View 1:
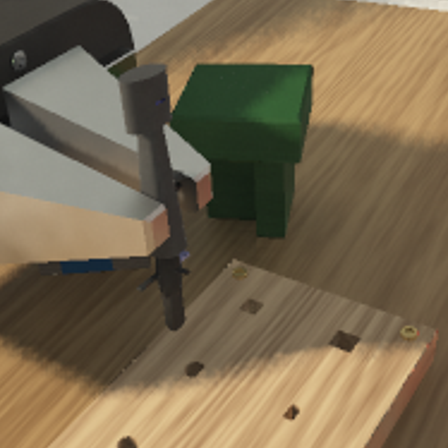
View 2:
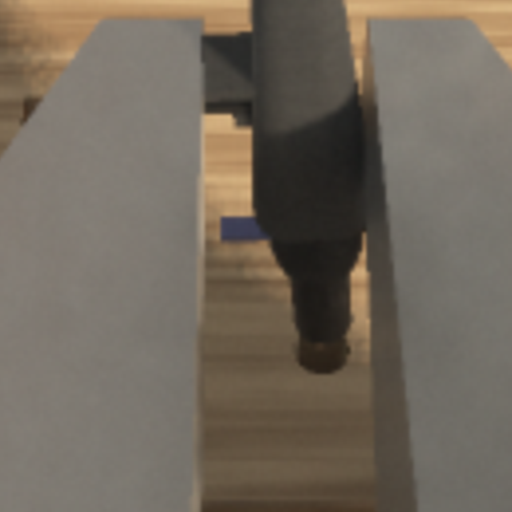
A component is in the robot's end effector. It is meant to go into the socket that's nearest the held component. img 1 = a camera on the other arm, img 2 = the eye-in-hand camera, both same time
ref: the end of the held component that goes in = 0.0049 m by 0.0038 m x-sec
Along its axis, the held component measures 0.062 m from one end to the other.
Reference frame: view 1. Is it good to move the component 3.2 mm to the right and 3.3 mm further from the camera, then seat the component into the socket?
No. That move goes the wrong way. Tilt the component's rear end 6° nearer to the camera, pivoting on its tip. Move the component 3.2 mm to the right and 3.3 mm nearer to the camera. Then guide it straight in.
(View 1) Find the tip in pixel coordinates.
(176, 326)
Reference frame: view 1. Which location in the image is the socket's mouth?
(194, 369)
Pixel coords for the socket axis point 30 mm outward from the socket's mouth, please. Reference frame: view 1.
(183, 274)
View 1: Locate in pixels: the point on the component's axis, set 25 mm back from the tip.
(164, 236)
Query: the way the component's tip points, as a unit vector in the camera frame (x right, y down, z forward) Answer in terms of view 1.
[0.09, 0.84, 0.54]
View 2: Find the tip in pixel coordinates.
(323, 326)
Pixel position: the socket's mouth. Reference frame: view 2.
(321, 349)
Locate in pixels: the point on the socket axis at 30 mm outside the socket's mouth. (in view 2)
(338, 153)
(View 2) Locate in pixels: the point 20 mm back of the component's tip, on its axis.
(313, 204)
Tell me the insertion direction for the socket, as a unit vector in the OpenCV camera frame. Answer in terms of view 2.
[0.00, 0.60, 0.80]
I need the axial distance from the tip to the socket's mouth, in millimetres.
11.8
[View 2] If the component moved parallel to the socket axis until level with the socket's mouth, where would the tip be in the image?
(317, 393)
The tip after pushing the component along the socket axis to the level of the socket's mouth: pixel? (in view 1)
(181, 361)
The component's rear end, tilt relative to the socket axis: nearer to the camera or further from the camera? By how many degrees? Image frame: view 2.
5° nearer
